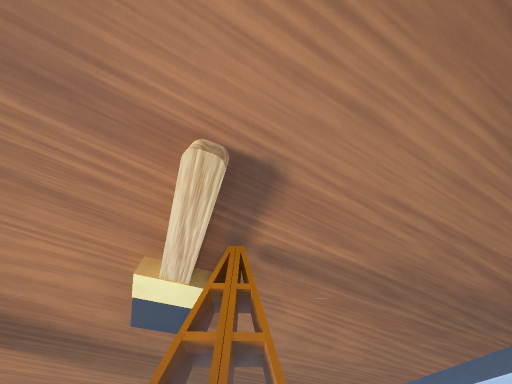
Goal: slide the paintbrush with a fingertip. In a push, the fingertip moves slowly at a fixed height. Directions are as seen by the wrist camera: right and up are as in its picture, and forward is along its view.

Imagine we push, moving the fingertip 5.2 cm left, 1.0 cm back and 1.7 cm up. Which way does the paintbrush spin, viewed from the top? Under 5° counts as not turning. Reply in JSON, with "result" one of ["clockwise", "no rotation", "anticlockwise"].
{"result": "anticlockwise"}
